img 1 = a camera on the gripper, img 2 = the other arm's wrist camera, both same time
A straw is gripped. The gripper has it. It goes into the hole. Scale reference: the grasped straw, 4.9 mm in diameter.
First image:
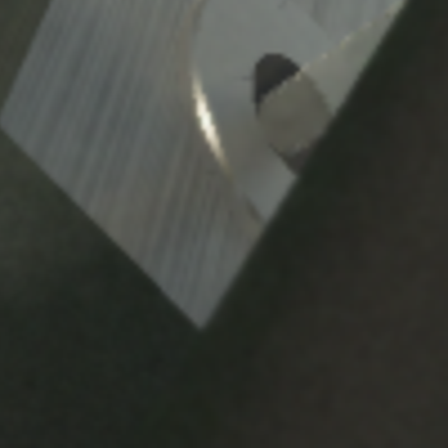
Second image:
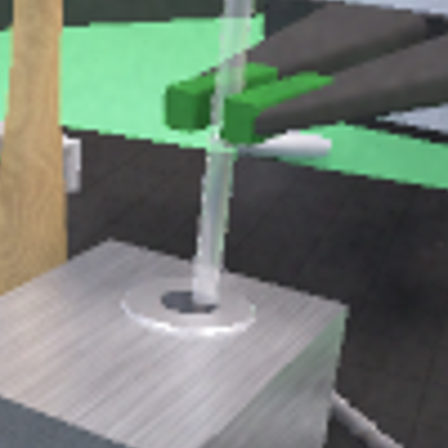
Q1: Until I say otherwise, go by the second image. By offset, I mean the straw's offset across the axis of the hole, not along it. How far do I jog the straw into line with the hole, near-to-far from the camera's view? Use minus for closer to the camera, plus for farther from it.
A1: -1.8 mm
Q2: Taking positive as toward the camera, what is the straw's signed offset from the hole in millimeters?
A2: -1.8 mm
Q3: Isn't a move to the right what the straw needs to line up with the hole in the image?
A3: No
